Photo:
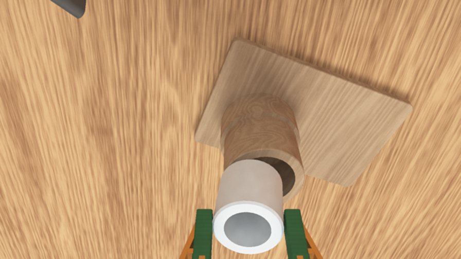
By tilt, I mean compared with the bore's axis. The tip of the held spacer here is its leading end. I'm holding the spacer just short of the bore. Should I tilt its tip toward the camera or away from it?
Toward the camera.

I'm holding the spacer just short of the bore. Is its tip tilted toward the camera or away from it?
Away from the camera.

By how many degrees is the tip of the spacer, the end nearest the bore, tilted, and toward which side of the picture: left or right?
5° to the right

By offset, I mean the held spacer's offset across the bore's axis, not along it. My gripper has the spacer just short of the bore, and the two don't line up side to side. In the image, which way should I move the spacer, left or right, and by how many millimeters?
Right, 6.0 mm

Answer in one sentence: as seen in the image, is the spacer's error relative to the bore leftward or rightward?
Its error is leftward.

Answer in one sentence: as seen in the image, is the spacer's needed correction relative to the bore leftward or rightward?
Its needed correction is rightward.

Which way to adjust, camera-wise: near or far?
Far.

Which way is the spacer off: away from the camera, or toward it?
toward
